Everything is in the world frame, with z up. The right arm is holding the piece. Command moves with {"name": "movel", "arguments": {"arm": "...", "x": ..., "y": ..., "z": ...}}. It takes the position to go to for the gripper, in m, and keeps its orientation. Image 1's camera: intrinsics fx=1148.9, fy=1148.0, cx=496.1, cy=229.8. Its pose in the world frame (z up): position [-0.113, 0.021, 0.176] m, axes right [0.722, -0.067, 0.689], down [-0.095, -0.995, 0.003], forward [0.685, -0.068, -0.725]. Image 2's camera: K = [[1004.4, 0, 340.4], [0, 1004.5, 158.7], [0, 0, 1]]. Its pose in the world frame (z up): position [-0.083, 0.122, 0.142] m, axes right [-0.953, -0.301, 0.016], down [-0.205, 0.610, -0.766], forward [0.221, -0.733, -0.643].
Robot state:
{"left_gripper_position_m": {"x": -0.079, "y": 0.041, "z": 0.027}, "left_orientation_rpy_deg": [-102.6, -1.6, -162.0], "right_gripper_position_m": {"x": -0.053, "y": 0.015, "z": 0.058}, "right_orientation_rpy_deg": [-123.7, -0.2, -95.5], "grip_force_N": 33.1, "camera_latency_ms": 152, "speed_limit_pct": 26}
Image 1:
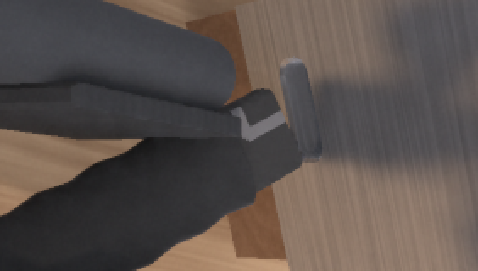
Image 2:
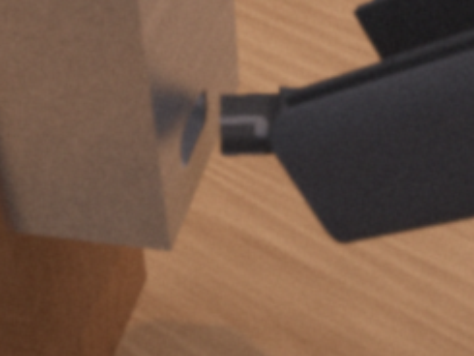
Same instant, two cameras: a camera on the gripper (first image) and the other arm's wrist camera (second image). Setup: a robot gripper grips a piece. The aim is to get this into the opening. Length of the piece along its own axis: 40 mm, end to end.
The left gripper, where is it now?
{"x": -0.079, "y": 0.041, "z": 0.027}

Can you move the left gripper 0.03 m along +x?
{"name": "movel", "arguments": {"arm": "left", "x": -0.049, "y": 0.041, "z": 0.027}}

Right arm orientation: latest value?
[-123.7, -0.2, -95.5]

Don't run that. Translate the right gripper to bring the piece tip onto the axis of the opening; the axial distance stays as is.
{"name": "movel", "arguments": {"arm": "right", "x": -0.053, "y": 0.016, "z": 0.058}}
